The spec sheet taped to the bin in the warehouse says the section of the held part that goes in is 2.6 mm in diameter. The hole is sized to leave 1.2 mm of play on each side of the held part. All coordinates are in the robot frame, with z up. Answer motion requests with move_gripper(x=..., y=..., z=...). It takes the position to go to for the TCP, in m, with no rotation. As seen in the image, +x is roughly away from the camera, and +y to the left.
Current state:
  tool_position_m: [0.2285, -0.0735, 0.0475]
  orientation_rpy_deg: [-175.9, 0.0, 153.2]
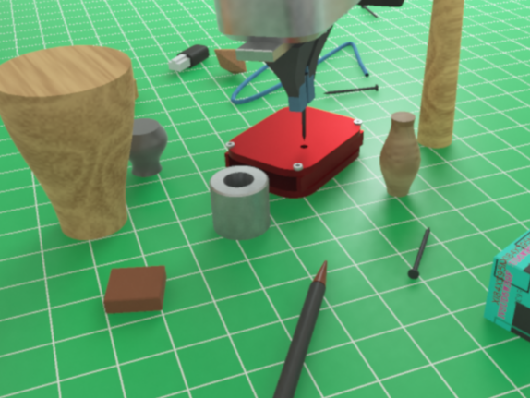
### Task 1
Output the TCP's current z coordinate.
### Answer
0.0475
